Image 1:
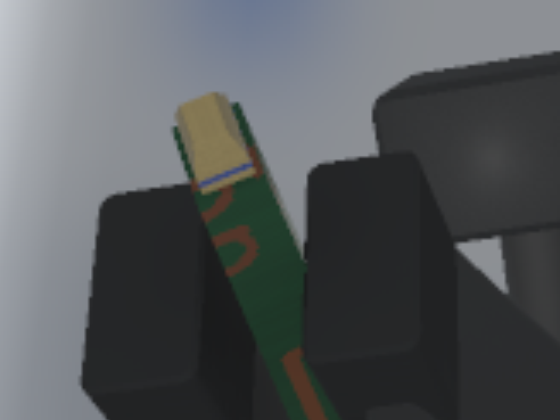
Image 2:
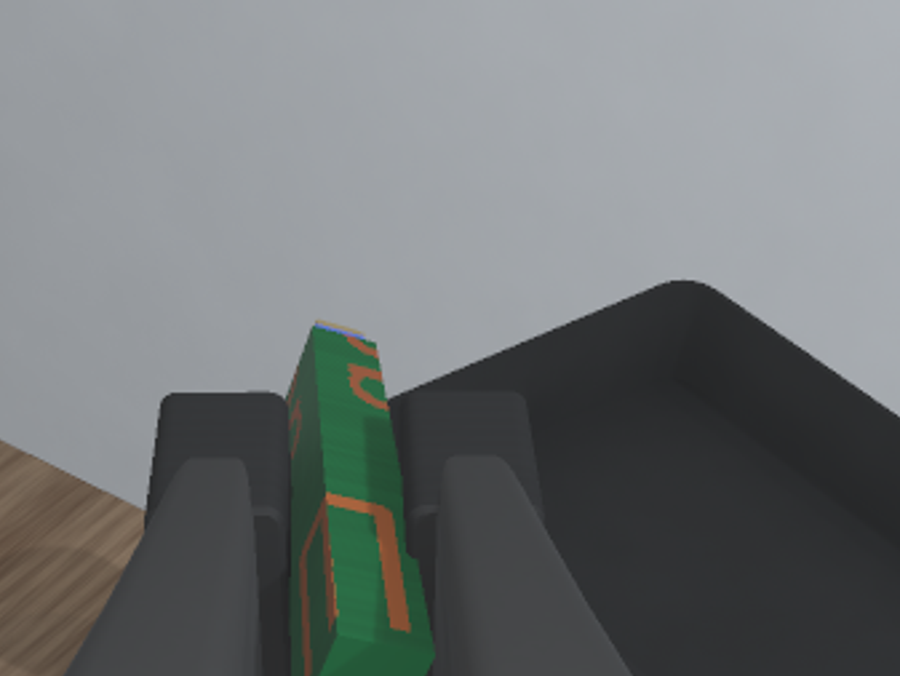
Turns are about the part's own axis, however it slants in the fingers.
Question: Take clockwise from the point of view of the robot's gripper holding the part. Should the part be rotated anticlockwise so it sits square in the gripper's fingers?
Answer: yes

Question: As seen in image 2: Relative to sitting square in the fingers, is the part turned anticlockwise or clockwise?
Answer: clockwise

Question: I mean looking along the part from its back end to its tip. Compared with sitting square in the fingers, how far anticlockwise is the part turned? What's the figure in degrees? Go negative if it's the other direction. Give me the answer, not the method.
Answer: -19

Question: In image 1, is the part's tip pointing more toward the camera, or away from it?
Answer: toward

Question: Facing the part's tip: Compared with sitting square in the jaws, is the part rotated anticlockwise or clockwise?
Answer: anticlockwise
